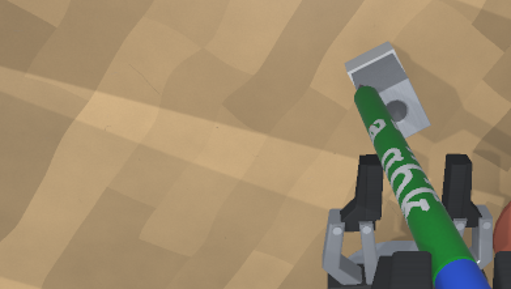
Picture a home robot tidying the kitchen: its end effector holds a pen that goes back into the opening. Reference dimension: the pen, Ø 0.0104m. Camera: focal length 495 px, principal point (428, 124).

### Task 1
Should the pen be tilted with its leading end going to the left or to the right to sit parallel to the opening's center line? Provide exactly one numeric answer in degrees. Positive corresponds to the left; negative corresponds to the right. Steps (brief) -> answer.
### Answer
Leading end at (360, 85)
50 mm back along its center line: (383, 130)
If it were straight, that would be at (376, 132)
The difference has a component of 6.7 px to the right
At about 2.85 px/mm, that's 6.7 / 2.85 = 2.4 mm
Its tail end leans asin(2.4 / 50) = 3° that way, so its leading end points to the left
Answer: -3
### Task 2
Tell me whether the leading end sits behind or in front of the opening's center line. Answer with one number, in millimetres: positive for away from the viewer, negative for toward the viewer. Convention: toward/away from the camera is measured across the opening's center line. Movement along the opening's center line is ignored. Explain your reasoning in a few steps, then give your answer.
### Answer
Leading end at (360, 85), opening at (396, 112)
Gap along the axis ≈ 3.4 mm
Pushed straight in, it lands at (359, 83)
Its miss has a component of 40.8 px toward the viewer
Scale that way ≈ 2.03 px/mm
Offset = 40.8 / 2.03 = 20.1 mm
Answer: -20.1
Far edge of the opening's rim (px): (400, 121)
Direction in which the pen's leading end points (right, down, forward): [-0.28, -0.39, 0.88]
